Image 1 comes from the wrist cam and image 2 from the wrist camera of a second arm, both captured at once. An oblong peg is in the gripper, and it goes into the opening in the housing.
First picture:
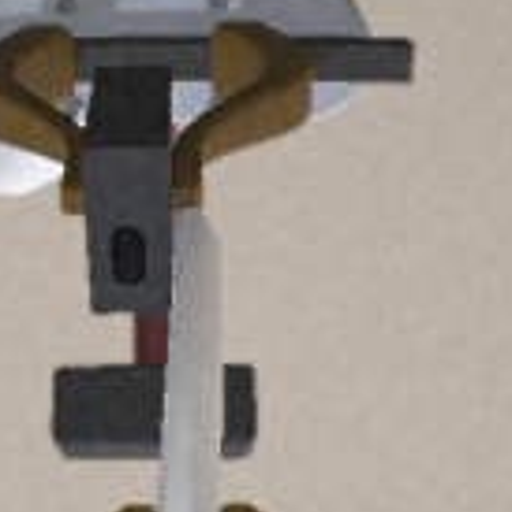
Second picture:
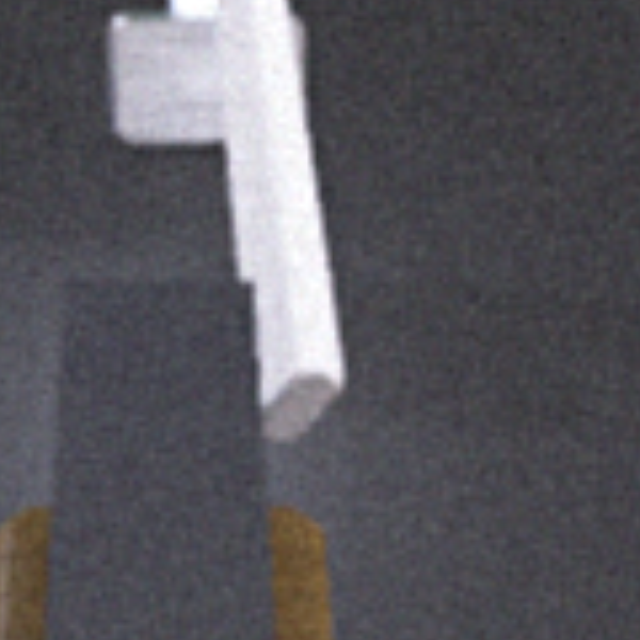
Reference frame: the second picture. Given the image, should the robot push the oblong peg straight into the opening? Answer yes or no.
No. Turn the oblong peg 27° clockwise, as seen from its tail end. Move the oblong peg 11 mm left and 6 mm towards the camera. Then slide it straight in.
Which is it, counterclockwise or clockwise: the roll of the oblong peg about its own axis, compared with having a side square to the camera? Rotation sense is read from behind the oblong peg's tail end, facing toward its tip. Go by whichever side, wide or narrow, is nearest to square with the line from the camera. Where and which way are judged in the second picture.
Counterclockwise
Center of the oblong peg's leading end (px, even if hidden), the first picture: (199, 232)
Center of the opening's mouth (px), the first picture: (128, 256)
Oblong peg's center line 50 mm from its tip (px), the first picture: (193, 429)
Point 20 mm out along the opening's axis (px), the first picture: (123, 321)
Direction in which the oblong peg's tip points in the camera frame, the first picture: [0.04, -0.66, 0.75]
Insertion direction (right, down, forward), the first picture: [0.01, -0.65, 0.76]
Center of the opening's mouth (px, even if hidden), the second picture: (158, 381)
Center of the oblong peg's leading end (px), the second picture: (298, 408)
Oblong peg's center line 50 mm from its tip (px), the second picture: (253, 44)
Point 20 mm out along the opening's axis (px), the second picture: (158, 211)
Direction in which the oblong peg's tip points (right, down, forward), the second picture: [0.03, 0.78, -0.62]
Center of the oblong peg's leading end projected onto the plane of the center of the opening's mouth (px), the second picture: (299, 426)
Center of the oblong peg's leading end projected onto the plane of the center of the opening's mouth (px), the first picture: (199, 226)
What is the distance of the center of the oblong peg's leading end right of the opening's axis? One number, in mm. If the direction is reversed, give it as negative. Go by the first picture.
11
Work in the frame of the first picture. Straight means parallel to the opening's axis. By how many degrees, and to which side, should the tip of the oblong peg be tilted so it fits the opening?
2° to the left
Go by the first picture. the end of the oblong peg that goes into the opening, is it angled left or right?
right
